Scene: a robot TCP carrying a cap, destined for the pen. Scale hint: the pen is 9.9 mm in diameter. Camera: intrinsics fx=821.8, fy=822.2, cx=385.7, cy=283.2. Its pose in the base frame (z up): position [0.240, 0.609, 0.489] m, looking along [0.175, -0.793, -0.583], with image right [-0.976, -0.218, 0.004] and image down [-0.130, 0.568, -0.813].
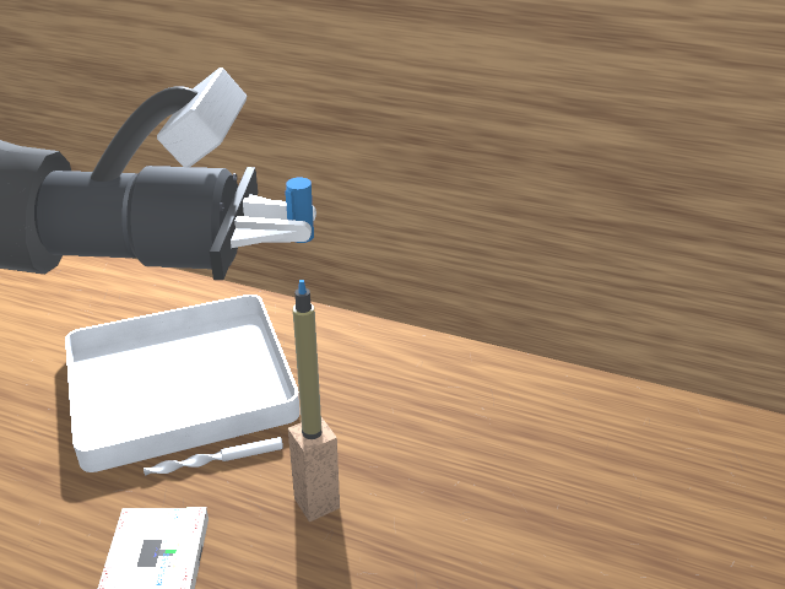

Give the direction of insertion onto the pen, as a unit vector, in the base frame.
[0.00, 0.00, -1.00]

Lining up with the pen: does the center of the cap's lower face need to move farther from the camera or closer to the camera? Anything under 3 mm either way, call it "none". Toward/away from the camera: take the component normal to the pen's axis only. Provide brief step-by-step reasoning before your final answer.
Leading end at [302, 236], pen at [301, 281]
Gap along the axis ≈ 25.0 mm
Pushed straight on, it lands at [304, 271]
Its miss has a component of 9.3 px farther from the camera
Scale that way ≈ 0.95 px/mm
Offset = 9.3 / 0.95 = 9.8 mm
=> closer

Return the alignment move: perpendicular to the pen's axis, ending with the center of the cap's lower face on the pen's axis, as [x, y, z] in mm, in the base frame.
[-1.3, 9.9, 0.0]

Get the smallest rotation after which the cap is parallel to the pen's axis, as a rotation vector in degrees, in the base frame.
[0, 0, 0]

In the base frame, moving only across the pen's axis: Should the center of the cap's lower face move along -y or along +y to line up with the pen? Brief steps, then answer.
Move right ≈ -2.1 mm, along [-0.94, -0.33, 0.00]
Move farther from the camera ≈ -9.8 mm, along [0.33, -0.94, 0.00]
y: -2.1 × -0.33 + -9.8 × -0.94 = 9.9 mm
=> +y

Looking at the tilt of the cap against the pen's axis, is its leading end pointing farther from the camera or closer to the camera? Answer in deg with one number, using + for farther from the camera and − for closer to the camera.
0

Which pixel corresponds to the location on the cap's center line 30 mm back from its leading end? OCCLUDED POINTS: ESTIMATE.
[299, 192]

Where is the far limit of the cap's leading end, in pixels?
[301, 230]

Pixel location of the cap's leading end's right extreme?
[314, 236]

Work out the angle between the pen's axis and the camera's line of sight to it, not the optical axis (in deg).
55°

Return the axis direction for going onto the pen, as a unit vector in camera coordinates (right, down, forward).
[0.00, 0.81, 0.58]

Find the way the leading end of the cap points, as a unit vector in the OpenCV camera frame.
[0.00, 0.82, 0.58]
